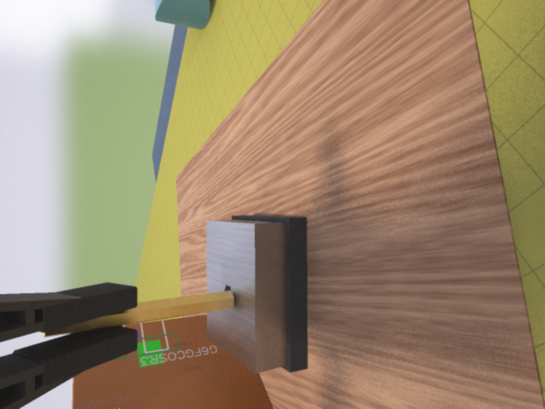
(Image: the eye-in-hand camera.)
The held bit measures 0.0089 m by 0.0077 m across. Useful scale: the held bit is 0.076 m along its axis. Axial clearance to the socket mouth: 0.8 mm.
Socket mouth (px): x=228, y=294
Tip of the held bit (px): x=231, y=299
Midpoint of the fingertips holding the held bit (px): x=121, y=315
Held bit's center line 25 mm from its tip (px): x=178, y=306
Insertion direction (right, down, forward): [0.85, 0.00, 0.52]
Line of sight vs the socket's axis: 66°
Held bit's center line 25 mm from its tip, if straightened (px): x=178, y=306
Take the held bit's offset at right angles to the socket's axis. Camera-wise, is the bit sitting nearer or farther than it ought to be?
nearer
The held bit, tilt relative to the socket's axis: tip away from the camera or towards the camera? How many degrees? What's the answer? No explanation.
0°
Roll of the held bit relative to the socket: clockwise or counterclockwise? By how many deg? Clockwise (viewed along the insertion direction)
21° counterclockwise
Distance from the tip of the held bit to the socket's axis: 5 mm
